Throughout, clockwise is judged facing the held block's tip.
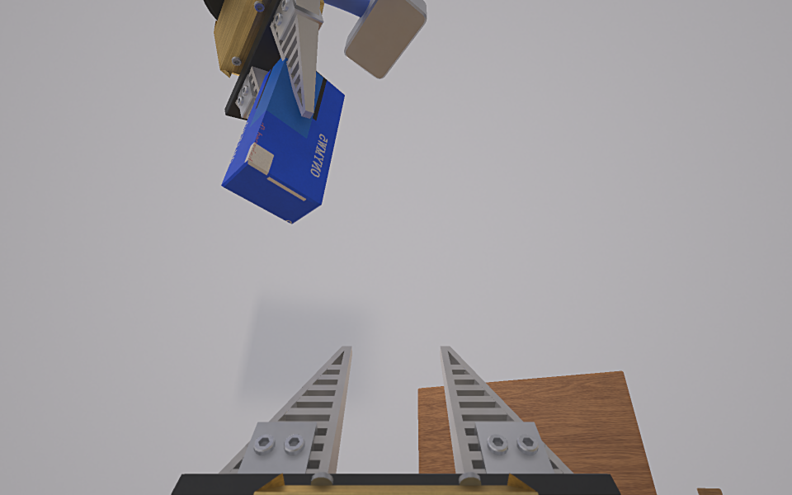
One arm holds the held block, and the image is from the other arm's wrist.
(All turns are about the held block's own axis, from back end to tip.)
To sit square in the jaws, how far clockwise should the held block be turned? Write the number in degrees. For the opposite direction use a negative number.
-10
